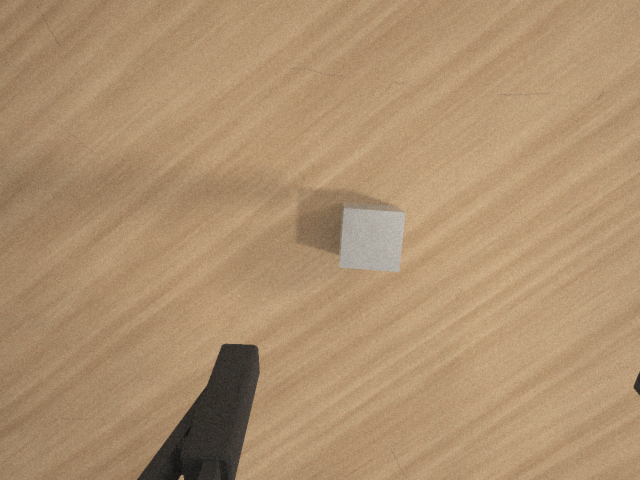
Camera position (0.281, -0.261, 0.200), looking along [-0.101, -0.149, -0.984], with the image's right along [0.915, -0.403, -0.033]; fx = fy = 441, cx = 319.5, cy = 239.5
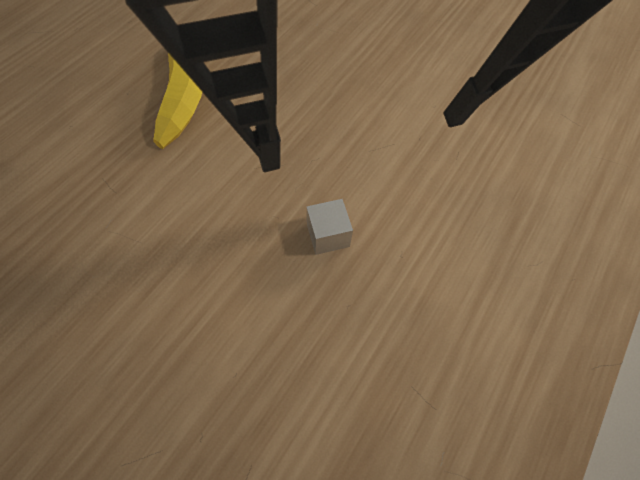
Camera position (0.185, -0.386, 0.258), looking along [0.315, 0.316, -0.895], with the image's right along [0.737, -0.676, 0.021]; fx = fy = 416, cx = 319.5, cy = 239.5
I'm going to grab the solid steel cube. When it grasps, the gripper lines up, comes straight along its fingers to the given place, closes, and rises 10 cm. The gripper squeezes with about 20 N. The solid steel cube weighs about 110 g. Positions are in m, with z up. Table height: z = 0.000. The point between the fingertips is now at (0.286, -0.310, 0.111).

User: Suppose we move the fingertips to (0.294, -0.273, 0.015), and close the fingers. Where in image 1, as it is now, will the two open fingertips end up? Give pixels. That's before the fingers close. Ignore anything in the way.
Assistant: (278, 170) and (473, 175)

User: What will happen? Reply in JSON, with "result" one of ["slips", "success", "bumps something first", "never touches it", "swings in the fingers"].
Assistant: {"result": "never touches it"}

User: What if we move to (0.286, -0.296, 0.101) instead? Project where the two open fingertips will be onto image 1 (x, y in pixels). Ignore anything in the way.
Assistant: (240, 287) and (588, 298)

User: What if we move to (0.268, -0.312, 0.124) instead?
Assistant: (170, 429) and (592, 446)

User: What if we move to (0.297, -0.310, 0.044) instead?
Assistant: (318, 266) and (541, 272)

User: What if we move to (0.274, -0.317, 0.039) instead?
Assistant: (271, 301) and (483, 308)

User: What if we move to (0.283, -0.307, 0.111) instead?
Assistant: (240, 352) and (618, 366)
